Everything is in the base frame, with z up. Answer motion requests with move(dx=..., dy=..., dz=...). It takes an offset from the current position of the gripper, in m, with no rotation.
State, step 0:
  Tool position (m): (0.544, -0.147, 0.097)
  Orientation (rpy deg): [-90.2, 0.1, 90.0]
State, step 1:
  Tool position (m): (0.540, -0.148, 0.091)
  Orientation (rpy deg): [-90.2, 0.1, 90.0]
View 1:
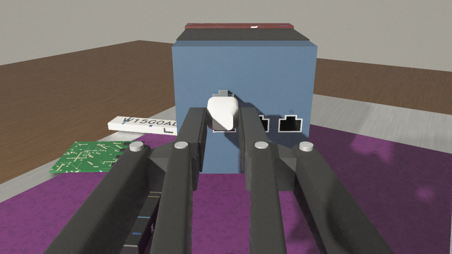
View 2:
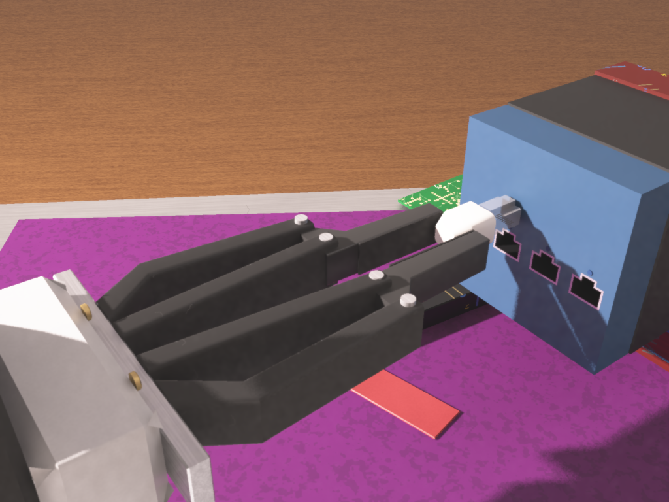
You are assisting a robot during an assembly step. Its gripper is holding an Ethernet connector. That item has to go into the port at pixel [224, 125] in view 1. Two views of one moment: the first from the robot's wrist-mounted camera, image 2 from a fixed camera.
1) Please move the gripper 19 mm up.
move(dx=0.000, dy=0.000, dz=0.019)
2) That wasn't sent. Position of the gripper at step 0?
(0.544, -0.147, 0.097)
